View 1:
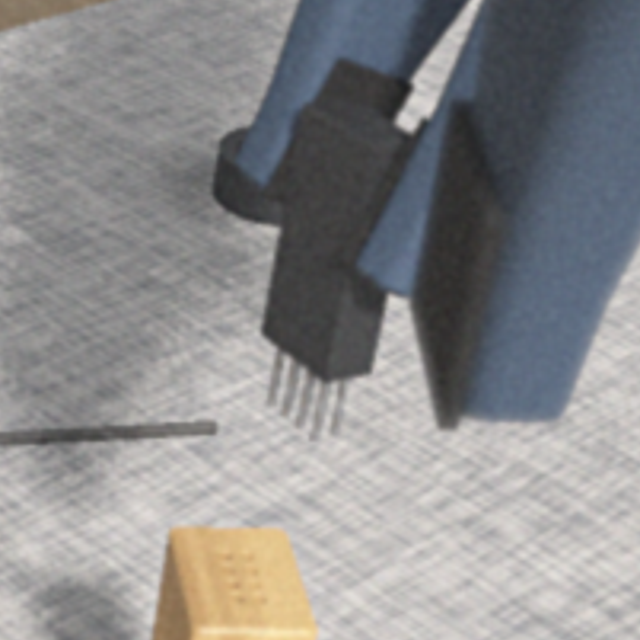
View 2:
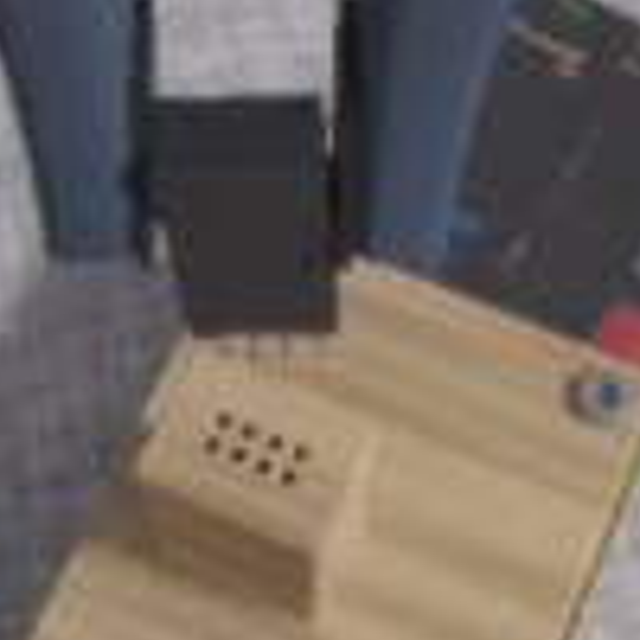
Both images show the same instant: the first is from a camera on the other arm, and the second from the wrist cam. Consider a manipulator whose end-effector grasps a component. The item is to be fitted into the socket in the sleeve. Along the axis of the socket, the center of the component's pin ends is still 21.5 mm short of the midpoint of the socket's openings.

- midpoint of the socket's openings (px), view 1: (241, 576)
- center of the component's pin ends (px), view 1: (302, 419)
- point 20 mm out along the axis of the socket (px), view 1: (269, 427)
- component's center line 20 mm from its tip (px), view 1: (336, 247)
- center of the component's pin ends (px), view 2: (271, 339)
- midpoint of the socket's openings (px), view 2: (255, 447)
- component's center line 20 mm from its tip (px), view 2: (251, 228)
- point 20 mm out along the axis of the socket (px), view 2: (248, 375)
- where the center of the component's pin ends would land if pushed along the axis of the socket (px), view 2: (276, 421)
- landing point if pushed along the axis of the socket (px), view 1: (270, 581)

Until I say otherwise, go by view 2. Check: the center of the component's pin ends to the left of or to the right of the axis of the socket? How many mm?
2.1 mm right

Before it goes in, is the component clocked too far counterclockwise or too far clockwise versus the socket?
counterclockwise

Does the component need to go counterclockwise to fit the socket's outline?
No

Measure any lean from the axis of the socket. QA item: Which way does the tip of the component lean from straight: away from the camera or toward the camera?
The tip leans 2.9° toward the camera.

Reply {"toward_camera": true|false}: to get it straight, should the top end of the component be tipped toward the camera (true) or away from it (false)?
{"toward_camera": true}

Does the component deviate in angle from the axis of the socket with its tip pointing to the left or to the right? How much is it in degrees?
2.6 degrees right

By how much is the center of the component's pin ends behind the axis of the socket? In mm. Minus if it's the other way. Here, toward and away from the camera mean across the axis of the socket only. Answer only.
2.4

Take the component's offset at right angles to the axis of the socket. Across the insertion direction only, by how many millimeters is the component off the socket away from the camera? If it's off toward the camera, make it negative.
+2.4 mm
